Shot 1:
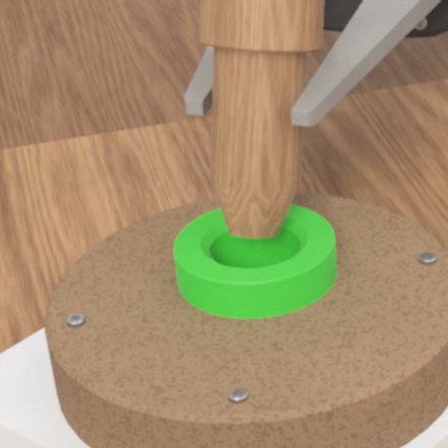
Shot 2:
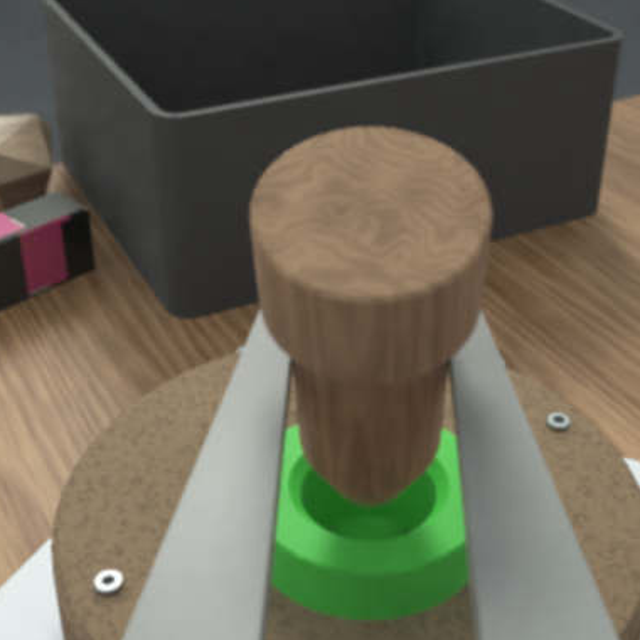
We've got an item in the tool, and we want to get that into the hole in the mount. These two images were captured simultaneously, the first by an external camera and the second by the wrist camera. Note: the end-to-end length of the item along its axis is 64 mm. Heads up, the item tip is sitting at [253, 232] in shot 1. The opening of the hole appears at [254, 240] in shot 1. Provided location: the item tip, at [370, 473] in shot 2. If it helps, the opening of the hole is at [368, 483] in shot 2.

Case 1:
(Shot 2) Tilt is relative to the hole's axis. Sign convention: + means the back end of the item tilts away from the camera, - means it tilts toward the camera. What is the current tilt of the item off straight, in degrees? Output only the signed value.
-19
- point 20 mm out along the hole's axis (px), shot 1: [247, 169]
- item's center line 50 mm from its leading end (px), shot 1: [261, 31]
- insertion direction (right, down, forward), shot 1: [0.02, 0.84, 0.54]
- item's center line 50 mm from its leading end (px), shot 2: [370, 279]
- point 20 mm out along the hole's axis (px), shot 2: [371, 386]
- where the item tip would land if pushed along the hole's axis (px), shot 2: [369, 483]
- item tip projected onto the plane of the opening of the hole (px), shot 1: [253, 240]
